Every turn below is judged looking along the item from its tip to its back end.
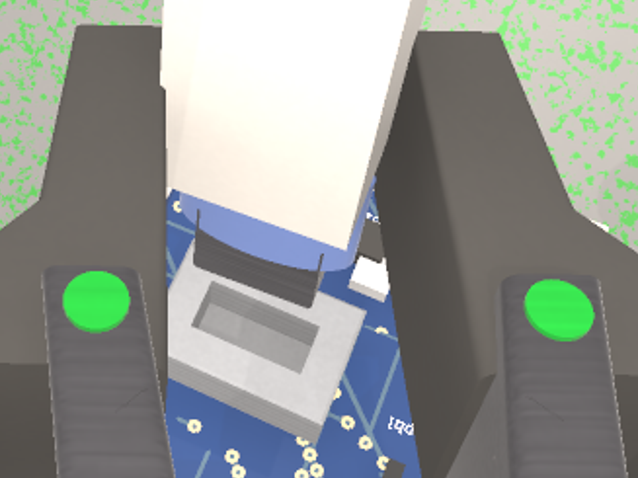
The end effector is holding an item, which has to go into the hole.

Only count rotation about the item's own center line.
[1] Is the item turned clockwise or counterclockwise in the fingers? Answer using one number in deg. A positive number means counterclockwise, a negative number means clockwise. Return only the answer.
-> 23
